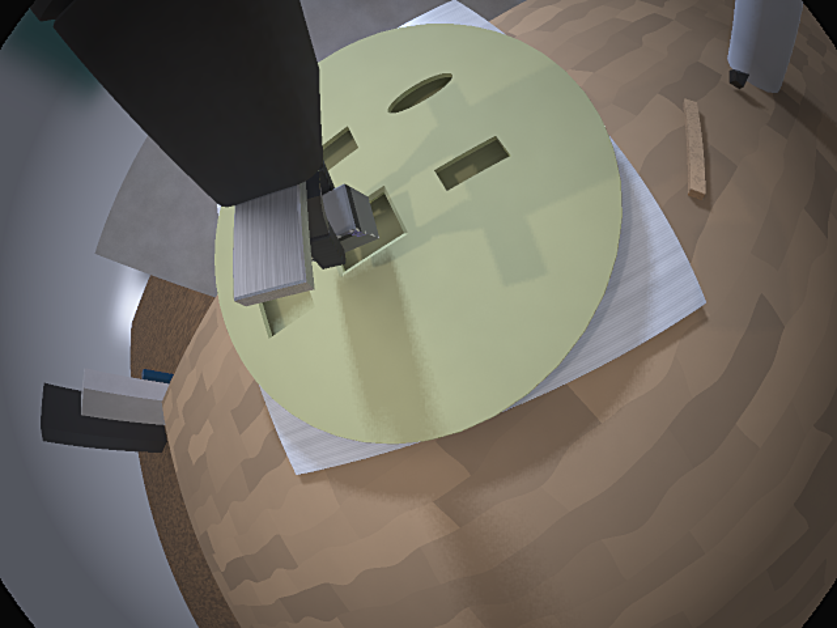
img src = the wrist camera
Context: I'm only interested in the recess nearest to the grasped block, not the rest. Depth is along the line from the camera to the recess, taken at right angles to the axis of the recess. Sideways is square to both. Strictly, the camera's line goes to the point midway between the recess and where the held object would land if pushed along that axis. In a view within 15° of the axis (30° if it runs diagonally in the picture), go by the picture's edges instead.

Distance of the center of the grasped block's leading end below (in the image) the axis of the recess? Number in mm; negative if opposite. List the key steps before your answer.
Leading end at [345, 230], recess at [361, 230]
Gap along the axis ≈ 9.2 mm
Pushed straight in, it lands at [355, 235]
Its miss has a component of 6.2 px down in the image
Scale that way ≈ 2.02 px/mm
Offset = 6.2 / 2.02 = 3.1 mm
Answer: 3.1
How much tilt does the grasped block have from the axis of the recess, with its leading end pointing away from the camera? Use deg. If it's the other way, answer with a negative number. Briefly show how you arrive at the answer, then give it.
If it were straight, the grasped block would be seen about 38° from end-on
It's seen about 34° from end-on
Its tail end leans 38 - 34 = 4° toward the camera, so its leading end points away from the camera
Answer: 4
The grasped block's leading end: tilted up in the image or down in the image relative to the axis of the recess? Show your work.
Leading end at [345, 230]
10 mm back along its center line: [333, 226]
If it were straight, that would be at [332, 225]
The difference has a component of 1.3 px down in the image
At about 2.25 px/mm, that's 1.3 / 2.25 = 0.6 mm
Its tail end leans asin(0.6 / 10) = 3° that way, so its leading end points up in the image
Answer: Up
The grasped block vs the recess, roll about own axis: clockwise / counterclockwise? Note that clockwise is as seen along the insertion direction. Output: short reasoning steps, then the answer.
Across its leading end, its midline runs from [340, 212] to [350, 249]
Matched to the recess, that would run from [337, 214] to [353, 247]
So it's rolled about 11° clockwise
Answer: Clockwise
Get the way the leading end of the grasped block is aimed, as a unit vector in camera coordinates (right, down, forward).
[0.31, -0.07, 0.95]
